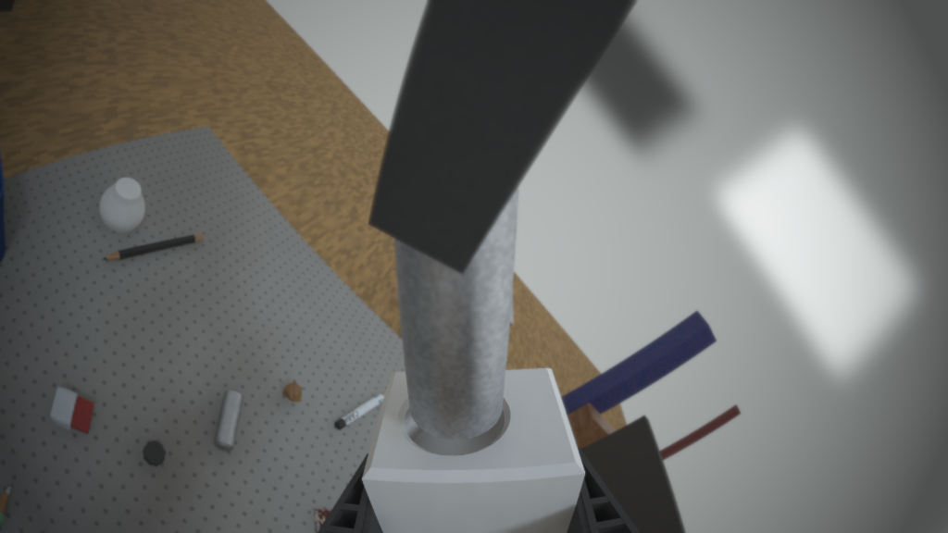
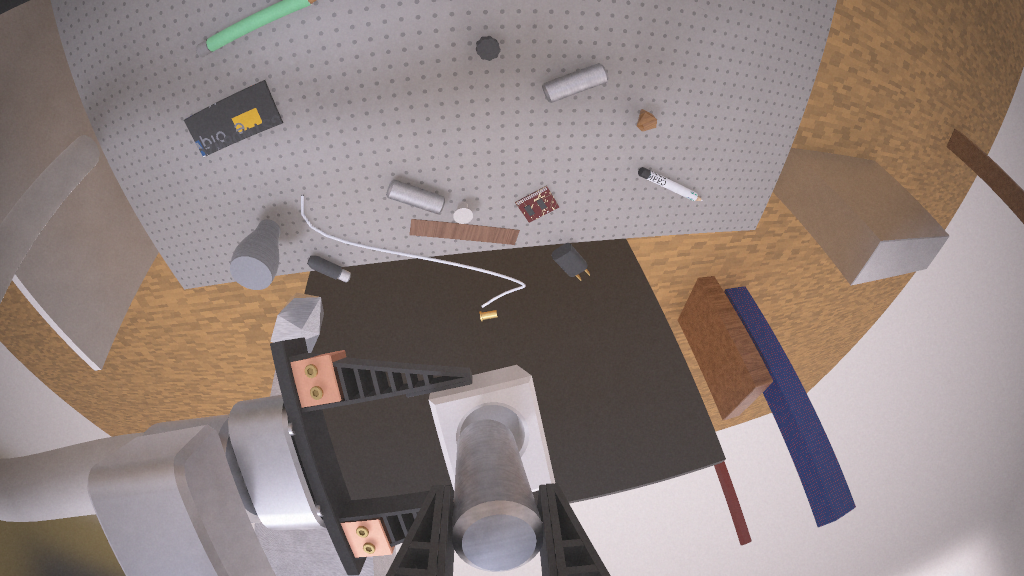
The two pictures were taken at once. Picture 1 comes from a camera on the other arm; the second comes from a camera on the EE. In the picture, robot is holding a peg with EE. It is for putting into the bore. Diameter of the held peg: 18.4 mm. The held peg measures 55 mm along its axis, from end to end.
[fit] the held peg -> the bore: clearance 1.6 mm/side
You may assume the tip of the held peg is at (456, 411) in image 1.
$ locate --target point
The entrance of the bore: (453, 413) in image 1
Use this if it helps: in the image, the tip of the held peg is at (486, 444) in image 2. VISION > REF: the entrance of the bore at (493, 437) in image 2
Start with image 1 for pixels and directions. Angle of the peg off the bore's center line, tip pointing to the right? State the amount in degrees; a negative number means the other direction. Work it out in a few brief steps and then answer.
Tip at (456, 411)
20 mm back along its center line: (455, 330)
If it were straight, that would be at (450, 327)
The difference has a component of 4.3 px to the right
At about 5.78 px/mm, that's 4.3 / 5.78 = 0.7 mm
Its tail end leans asin(0.7 / 20) = 2° that way, so its tip points to the left
Answer: -2
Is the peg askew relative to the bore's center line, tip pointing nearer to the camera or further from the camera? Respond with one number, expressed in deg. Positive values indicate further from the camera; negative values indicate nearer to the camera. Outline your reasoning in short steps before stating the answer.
If it were straight, the peg would be seen about 47° from end-on
It's seen about 44° from end-on
Its tail end leans 47 - 44 = 3° nearer to the camera, so its tip points further from the camera
Answer: +3
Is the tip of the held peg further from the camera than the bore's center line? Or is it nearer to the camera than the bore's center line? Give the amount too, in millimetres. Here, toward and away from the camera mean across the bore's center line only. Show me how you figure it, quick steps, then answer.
Image 1: tip at (456, 411), bore at (453, 413)
Image 2: tip at (486, 444), bore at (493, 437)
Let g be the gap along the axis, d the offset away from image 1's camera, and s the offset to the right in image 1
s ≈ 0.5 mm
In image 1 it looks 0.4 mm out along the axis: 0.73 g + 0.68 d = 0.4
In image 2 it looks -2.8 mm across the axis (right is positive): 1.0 d - 0.04 s = -2.8
Solving: g = 3.1 mm, d = -2.8 mm
Answer: 2.8 mm nearer
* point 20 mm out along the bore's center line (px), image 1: (448, 334)
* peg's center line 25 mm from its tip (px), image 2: (490, 478)
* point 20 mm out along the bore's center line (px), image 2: (501, 458)
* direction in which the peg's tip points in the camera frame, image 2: [-0.11, 0.01, 0.99]
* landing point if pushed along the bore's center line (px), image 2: (485, 441)
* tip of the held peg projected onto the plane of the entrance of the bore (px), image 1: (456, 422)
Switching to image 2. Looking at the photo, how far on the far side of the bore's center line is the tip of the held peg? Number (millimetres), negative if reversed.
+0.4
